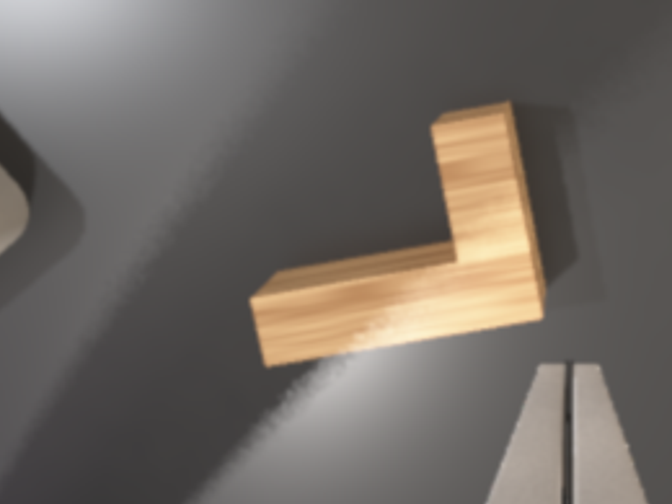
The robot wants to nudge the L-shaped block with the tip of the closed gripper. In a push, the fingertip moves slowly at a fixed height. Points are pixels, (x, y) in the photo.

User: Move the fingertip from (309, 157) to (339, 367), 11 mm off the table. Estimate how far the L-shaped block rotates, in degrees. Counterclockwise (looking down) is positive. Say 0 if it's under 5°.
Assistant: 35
